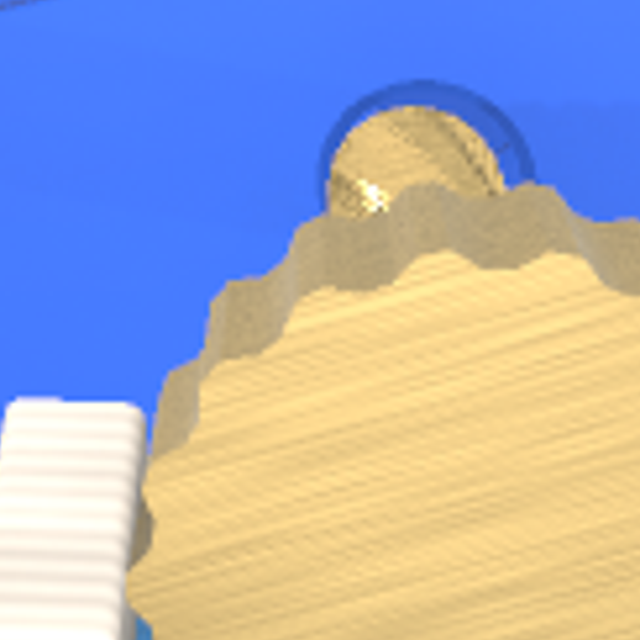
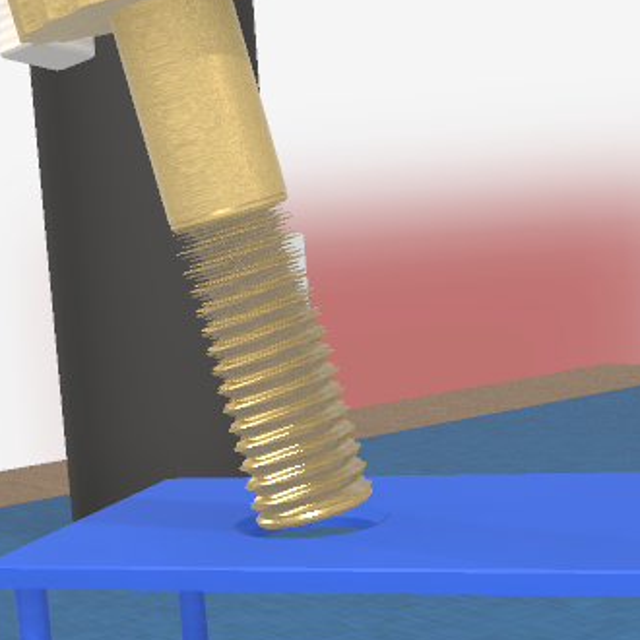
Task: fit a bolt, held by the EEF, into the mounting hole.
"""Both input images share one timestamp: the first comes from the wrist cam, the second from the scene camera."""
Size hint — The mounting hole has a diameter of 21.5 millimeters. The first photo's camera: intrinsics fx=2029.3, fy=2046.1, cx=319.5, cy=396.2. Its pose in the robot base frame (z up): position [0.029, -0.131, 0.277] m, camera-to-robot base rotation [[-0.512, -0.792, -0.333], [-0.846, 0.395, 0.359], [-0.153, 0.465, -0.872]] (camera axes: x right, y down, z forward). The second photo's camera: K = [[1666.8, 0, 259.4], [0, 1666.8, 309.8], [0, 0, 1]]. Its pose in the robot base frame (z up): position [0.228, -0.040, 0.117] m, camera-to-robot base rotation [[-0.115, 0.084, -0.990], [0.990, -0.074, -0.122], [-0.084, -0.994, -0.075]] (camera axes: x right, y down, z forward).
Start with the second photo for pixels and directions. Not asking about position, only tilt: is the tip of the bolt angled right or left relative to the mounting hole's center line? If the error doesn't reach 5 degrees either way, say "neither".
Right
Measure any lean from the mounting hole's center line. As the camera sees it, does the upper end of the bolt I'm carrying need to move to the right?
Yes
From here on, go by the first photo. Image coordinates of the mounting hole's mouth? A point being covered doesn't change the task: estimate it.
[425, 186]
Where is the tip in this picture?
[413, 189]
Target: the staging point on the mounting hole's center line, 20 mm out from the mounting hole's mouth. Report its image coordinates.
[405, 258]
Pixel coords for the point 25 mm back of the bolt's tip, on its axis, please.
[425, 255]
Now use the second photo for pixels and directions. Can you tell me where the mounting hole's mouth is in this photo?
[312, 520]
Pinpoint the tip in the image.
[315, 509]
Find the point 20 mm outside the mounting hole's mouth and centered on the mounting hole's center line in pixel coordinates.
[301, 397]
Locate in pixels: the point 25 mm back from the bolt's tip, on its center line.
[272, 360]
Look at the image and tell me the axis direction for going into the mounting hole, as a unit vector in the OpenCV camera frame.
[0.08, 0.99, 0.07]
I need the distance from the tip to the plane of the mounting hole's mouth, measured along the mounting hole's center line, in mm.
1.9 mm
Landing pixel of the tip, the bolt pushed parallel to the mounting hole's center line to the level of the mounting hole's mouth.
[316, 521]
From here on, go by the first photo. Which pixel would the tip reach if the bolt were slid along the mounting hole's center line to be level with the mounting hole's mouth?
[415, 182]
